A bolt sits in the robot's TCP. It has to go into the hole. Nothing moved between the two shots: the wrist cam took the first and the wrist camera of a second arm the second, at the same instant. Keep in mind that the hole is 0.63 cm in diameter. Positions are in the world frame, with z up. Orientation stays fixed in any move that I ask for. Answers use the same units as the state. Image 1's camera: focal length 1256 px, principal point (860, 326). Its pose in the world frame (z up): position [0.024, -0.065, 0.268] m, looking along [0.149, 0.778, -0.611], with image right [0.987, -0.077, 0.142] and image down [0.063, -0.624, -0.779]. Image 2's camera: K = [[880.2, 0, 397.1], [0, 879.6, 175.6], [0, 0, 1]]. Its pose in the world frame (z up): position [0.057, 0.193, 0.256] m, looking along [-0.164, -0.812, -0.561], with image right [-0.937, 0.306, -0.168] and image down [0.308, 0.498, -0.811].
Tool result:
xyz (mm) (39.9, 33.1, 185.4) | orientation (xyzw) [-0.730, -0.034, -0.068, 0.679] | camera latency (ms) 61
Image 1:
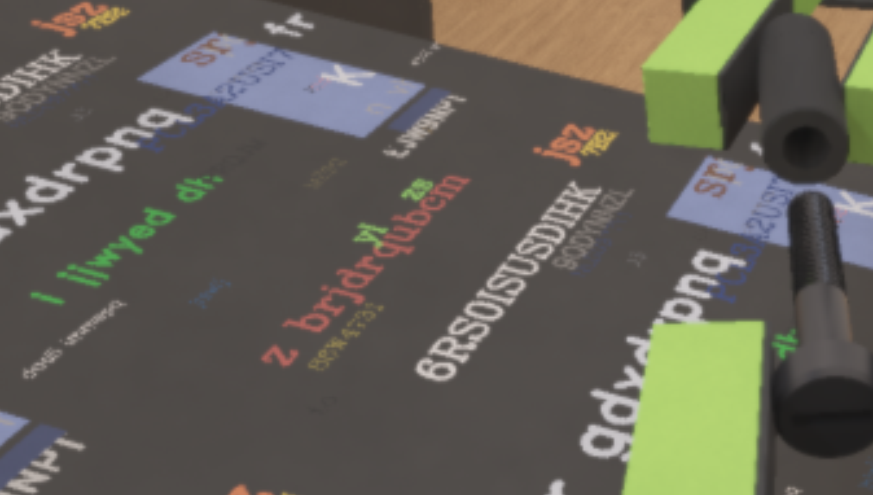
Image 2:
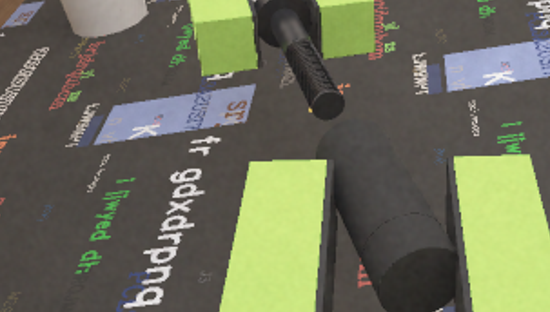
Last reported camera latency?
61 ms
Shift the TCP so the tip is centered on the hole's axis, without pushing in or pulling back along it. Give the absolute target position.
(40.0, 33.1, 186.0)
